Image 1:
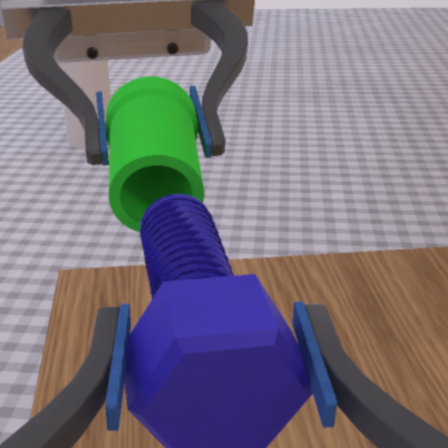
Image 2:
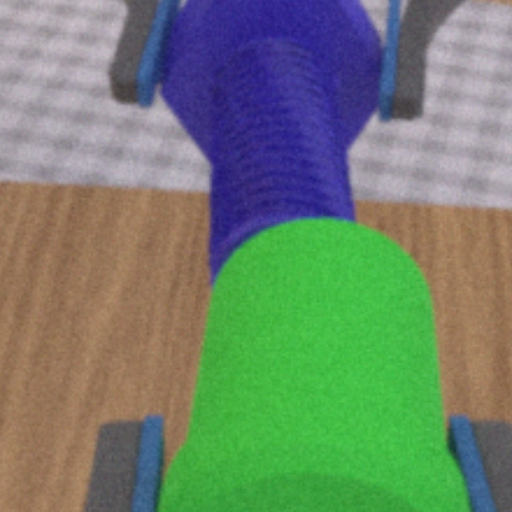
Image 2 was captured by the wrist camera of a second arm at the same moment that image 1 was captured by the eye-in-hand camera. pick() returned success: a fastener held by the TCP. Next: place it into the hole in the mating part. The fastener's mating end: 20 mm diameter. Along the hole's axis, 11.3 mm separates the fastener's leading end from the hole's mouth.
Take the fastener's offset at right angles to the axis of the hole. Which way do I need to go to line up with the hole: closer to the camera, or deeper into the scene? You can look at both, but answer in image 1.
Closer to the camera.
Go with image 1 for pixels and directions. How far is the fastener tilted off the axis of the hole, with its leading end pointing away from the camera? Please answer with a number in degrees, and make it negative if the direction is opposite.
7.2
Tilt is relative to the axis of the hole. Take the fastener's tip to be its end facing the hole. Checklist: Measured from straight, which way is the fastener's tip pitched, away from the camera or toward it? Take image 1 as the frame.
The tip is pitched 7.2° away from the camera.
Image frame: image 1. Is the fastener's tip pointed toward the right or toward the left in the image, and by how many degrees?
Toward the left, 4.7°
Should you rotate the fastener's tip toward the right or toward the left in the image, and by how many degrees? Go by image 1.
Toward the right, 4.7°
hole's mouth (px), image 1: [156, 196]
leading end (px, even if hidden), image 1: [175, 225]
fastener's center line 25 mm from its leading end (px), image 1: [190, 277]
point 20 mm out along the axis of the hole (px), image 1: [160, 241]
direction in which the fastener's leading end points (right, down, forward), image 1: [-0.15, -0.57, 0.81]
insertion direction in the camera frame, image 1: [-0.08, -0.67, 0.73]
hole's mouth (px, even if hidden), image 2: [320, 318]
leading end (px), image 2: [285, 281]
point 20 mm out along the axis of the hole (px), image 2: [323, 238]
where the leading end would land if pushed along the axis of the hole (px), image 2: [281, 328]
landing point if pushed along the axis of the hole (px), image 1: [173, 201]
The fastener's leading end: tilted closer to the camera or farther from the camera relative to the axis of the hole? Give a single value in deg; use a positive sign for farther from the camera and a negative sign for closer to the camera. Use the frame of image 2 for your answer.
7.3
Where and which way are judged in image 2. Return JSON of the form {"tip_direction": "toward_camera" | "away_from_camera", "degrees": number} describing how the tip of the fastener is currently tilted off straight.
{"tip_direction": "away_from_camera", "degrees": 7.3}
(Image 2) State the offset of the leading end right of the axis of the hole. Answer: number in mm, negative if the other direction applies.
-4.6
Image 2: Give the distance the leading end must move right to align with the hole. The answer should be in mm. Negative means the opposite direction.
4.6
